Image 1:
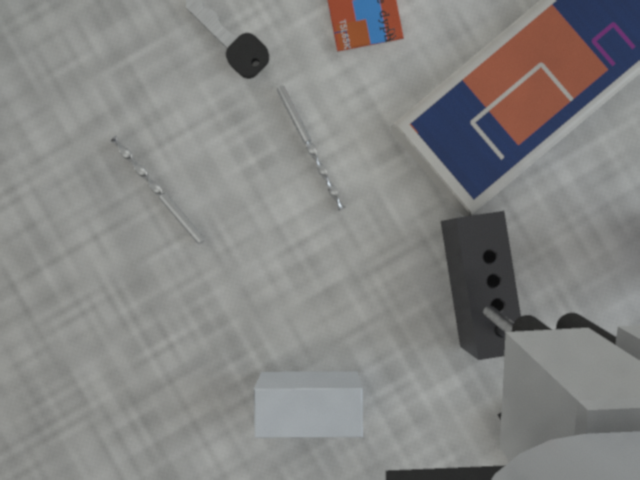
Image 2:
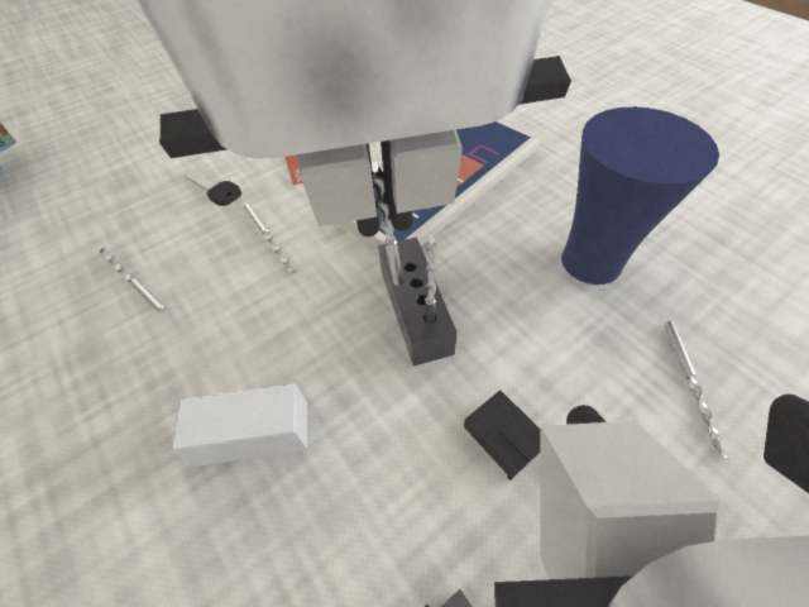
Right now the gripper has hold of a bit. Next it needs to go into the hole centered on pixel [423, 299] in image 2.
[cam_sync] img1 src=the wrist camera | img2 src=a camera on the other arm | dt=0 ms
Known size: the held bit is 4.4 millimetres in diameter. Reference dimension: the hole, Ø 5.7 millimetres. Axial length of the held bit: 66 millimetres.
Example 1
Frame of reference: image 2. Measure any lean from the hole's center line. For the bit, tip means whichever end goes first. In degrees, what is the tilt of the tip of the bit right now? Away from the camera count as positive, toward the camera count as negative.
+7°
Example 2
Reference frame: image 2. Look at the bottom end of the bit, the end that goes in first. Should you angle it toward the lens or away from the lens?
toward
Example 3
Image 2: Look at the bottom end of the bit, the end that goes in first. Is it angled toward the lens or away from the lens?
away
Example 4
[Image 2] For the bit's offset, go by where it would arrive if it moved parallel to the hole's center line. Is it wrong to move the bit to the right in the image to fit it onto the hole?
No
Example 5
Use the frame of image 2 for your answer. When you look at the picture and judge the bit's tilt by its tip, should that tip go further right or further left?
The tip should go further left.
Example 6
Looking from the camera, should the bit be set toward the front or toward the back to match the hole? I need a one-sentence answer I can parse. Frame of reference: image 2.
It should be set toward the back.
